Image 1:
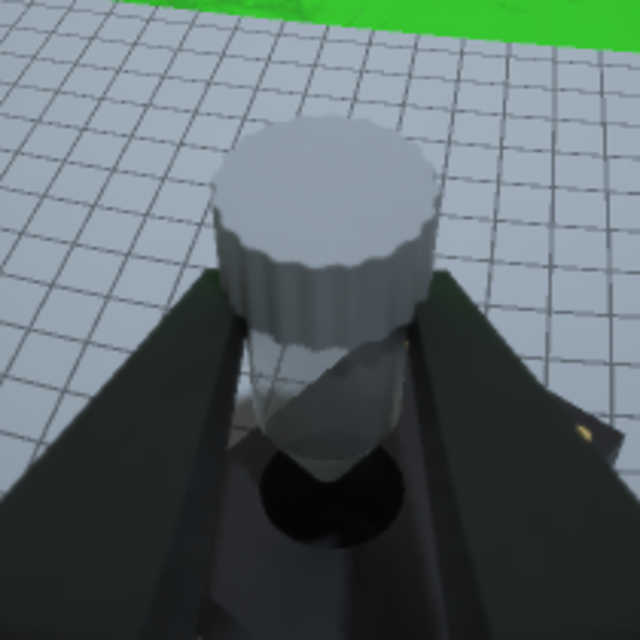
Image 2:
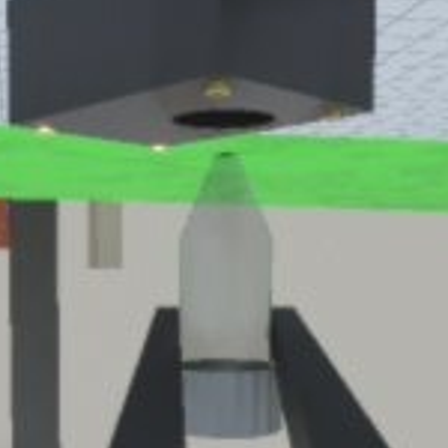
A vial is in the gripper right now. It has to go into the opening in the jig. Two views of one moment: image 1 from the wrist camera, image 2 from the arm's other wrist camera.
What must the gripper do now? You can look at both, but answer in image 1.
It's lined up and straight, so push it straight in.
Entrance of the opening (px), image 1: (332, 488)
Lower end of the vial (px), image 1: (327, 467)
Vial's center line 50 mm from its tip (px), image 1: (325, 213)
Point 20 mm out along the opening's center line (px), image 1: (331, 411)
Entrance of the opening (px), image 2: (223, 119)
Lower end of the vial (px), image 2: (226, 154)
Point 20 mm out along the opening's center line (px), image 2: (222, 222)
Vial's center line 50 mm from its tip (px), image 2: (224, 407)
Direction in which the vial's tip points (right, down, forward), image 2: [0.00, -1.00, -0.08]
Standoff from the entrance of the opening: 6.8 mm
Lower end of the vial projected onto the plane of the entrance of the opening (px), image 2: (226, 119)
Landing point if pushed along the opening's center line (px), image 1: (327, 491)
